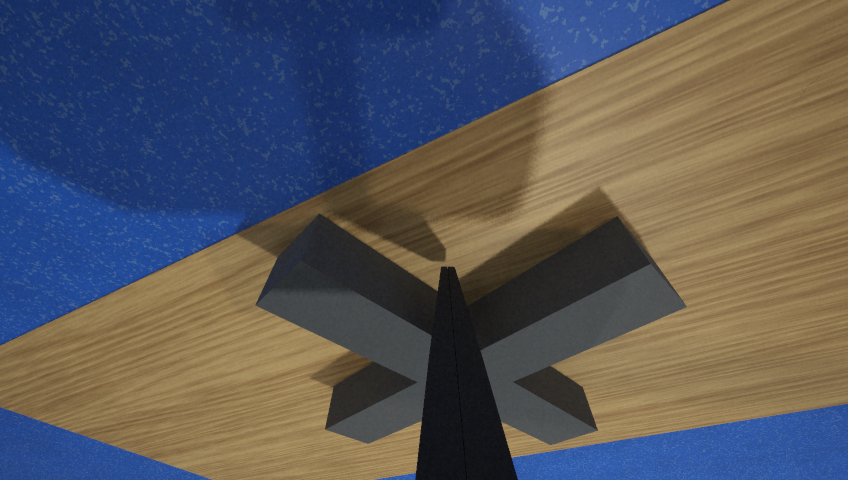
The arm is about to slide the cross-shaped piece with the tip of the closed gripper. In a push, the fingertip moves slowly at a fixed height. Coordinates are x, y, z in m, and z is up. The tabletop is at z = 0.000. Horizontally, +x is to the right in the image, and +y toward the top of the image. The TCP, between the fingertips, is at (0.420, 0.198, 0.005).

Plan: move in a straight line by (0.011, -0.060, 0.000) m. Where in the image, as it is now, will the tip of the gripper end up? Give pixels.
(464, 358)

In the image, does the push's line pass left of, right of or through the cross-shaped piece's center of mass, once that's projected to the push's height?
Through it

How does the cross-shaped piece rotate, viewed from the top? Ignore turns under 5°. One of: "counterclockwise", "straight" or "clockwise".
straight

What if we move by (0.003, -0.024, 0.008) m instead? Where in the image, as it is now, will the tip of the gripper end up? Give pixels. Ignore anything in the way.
(453, 328)

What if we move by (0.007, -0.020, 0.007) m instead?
(464, 318)

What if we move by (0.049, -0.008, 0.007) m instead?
(580, 299)
